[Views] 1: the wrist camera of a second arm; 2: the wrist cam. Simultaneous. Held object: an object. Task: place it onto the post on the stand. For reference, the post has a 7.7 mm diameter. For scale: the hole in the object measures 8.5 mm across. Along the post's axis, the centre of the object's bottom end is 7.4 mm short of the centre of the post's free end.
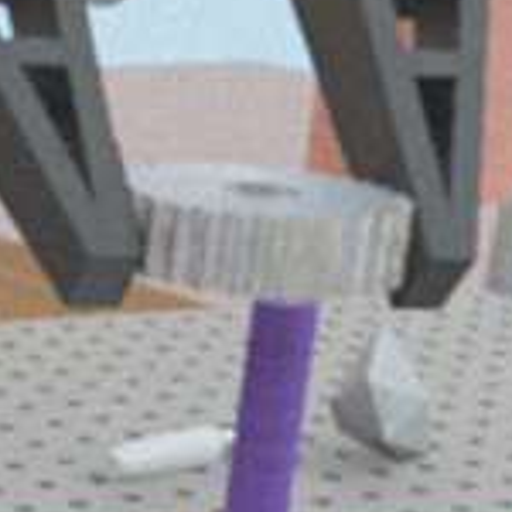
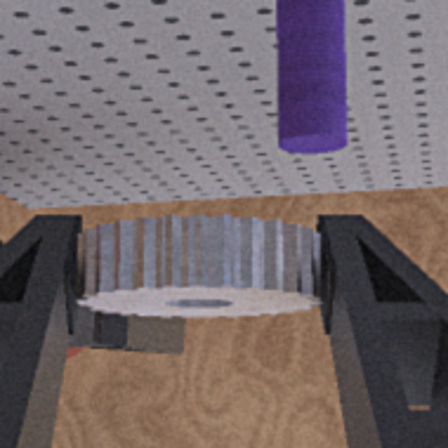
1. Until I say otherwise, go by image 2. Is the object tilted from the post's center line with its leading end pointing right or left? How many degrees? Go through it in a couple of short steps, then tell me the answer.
Leading end at (199, 239)
10 mm back along its center line: (199, 320)
If it were straight, that would be at (199, 320)
The difference has a component of 0.0 px right
At about 8.15 px/mm, that's 0.0 / 8.15 = 0.0 mm
Its tail end leans asin(0.0 / 10) = 0° that way
=> 0 deg
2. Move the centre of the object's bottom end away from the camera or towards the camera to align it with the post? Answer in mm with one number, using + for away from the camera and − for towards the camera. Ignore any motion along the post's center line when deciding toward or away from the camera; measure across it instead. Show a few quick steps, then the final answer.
Image 2: leading end at (199, 239), post at (312, 144)
Image 1: leading end at (250, 266), post at (286, 299)
Let g be the gap along the axis, d the offset away from image 2's camera, and s the offset to the right in image 2
s ≈ -13.3 mm
In image 2 it looks 11.3 mm out along the axis: 0.96 g + 0.27 d + 0.02 s = 11.3
In image 1 it looks -4.1 mm across the axis (right is positive): 0.48 d + 0.88 s = -4.1
Solving: g = 7.6 mm, d = 15.8 mm
=> -15.8
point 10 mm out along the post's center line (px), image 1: (299, 210)
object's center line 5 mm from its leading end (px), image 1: (257, 218)
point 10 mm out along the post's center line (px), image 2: (314, 234)
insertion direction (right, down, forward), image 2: [0.00, -0.99, 0.16]
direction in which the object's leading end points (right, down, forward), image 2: [0.00, -0.99, 0.16]
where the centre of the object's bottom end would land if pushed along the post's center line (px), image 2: (199, 181)
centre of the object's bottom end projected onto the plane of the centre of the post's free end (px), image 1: (241, 336)
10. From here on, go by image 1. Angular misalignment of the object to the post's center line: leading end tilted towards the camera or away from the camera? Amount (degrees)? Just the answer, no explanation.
0 deg
